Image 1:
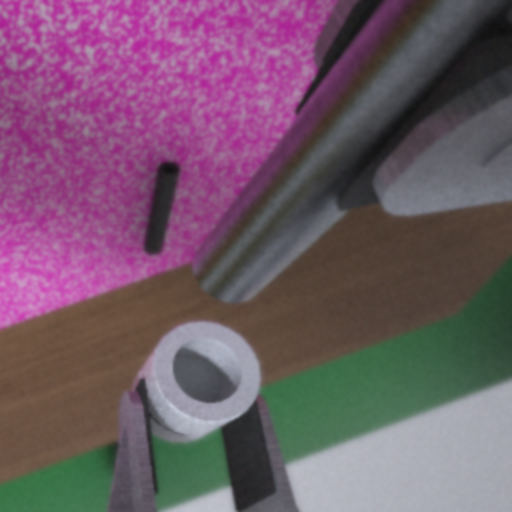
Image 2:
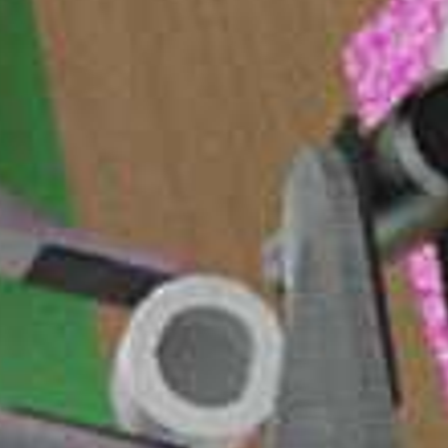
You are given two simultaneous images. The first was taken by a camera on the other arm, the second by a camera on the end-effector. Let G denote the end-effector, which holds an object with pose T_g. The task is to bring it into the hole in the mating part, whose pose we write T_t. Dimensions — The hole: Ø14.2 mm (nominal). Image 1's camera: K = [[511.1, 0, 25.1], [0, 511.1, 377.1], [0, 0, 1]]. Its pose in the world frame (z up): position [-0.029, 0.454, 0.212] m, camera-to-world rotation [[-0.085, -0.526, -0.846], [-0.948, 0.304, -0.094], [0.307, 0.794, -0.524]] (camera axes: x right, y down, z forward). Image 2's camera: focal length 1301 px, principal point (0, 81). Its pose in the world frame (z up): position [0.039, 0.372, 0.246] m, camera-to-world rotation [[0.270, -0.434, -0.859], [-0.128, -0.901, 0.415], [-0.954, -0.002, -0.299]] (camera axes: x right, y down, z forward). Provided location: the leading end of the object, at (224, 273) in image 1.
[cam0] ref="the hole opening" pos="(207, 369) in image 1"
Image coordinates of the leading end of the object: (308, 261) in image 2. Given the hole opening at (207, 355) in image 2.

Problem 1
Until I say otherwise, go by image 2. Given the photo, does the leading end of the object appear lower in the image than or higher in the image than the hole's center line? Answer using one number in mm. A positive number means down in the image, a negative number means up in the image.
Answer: -4.6
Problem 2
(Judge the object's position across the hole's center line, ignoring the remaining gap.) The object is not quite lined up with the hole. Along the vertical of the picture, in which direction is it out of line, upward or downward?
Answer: Upward
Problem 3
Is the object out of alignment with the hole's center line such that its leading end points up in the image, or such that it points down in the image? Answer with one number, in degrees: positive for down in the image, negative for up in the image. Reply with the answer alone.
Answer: -6
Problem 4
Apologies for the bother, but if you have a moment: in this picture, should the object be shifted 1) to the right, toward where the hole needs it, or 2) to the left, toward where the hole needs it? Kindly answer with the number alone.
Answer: 2
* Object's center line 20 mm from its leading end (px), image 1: (302, 188)
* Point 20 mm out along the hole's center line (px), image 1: (247, 333)
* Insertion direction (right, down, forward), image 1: [0.00, 0.30, 0.96]
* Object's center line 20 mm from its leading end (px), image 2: (355, 224)
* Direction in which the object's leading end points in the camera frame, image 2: [-0.01, 0.32, 0.95]
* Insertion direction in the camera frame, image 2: [-0.01, 0.42, 0.91]
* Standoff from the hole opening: 28.1 mm
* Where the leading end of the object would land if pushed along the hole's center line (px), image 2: (262, 322)
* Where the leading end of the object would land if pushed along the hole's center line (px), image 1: (174, 339)
